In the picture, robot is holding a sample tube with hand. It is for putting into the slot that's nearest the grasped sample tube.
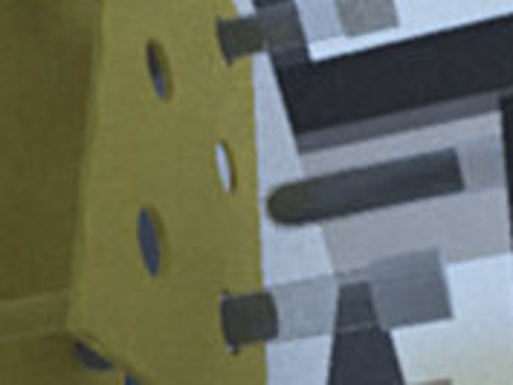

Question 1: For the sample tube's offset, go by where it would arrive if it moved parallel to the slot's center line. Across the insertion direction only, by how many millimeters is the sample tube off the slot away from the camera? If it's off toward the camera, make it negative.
-3.7 mm
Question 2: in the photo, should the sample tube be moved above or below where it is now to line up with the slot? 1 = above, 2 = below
1
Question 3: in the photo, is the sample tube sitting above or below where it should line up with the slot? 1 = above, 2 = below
2
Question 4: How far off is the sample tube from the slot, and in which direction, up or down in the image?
9.9 mm down
